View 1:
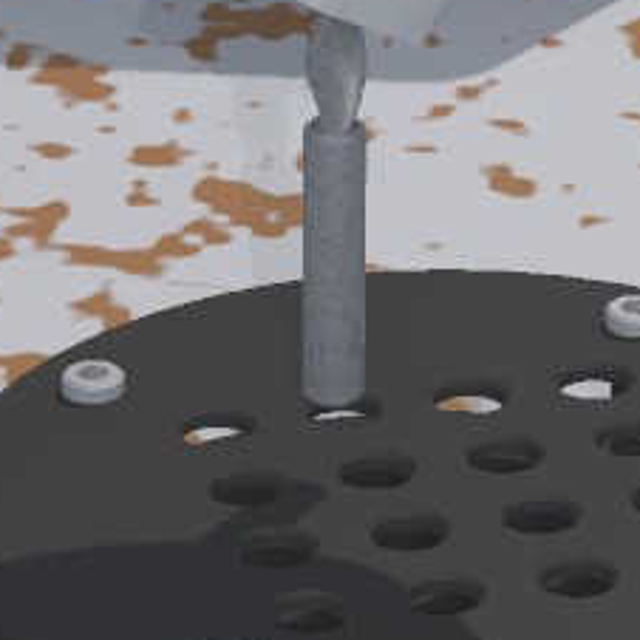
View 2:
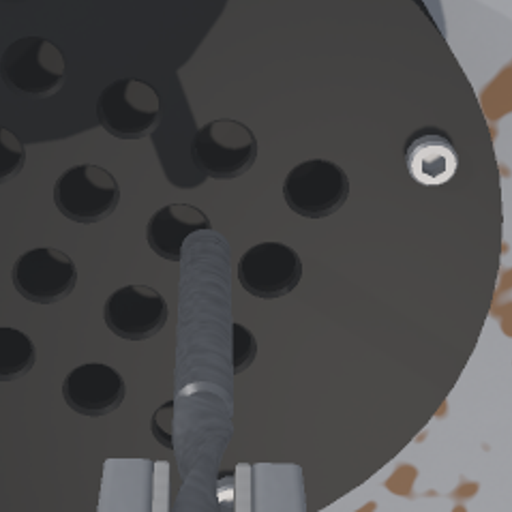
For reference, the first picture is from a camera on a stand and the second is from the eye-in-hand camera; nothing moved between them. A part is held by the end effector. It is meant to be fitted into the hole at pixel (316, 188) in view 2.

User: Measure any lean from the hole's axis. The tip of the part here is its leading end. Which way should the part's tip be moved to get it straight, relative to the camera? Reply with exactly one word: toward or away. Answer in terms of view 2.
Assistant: toward

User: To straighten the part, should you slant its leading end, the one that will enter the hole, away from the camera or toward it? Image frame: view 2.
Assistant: toward

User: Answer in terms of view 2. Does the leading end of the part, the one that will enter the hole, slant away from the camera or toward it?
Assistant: away

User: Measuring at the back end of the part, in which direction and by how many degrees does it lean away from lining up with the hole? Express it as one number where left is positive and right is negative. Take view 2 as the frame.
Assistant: +3°

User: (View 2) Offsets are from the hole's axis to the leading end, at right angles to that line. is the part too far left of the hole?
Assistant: yes

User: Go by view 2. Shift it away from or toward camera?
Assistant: Toward

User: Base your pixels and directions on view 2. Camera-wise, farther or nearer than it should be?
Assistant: Farther
